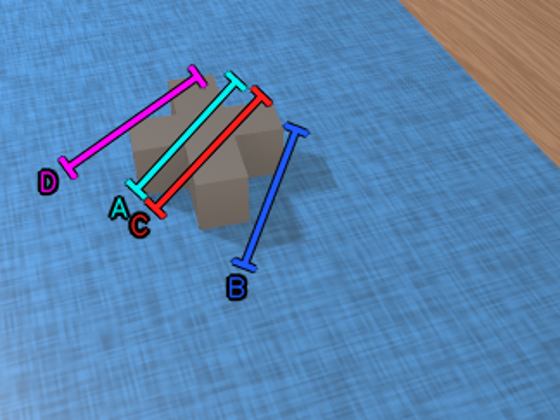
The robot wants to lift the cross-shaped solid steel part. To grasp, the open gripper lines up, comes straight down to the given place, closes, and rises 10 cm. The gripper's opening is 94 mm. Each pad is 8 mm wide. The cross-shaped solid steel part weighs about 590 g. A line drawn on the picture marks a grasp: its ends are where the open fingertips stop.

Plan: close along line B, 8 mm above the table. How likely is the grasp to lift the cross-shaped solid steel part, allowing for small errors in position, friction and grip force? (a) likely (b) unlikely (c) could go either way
b
